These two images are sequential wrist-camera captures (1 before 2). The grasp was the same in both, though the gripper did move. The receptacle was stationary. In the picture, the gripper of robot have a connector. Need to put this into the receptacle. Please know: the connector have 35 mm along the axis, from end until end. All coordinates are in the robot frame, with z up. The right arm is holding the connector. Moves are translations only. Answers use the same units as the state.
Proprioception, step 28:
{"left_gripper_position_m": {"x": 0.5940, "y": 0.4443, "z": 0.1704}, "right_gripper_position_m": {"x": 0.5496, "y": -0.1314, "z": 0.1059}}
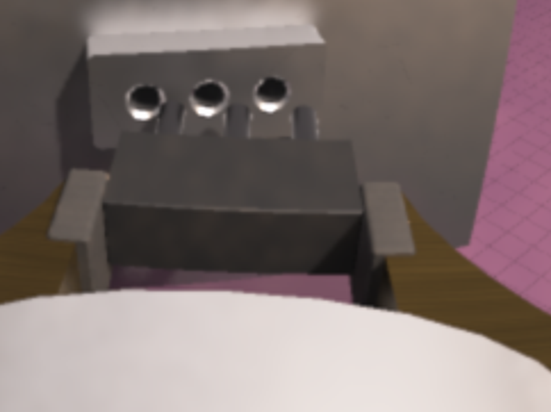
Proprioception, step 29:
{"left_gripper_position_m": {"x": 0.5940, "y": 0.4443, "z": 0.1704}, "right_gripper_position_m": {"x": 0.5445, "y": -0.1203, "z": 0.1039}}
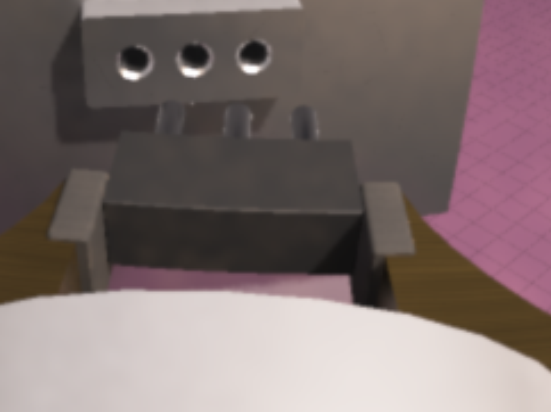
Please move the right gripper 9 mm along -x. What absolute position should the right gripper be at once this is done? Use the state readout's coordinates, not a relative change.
{"x": 0.5355, "y": -0.1203, "z": 0.1039}
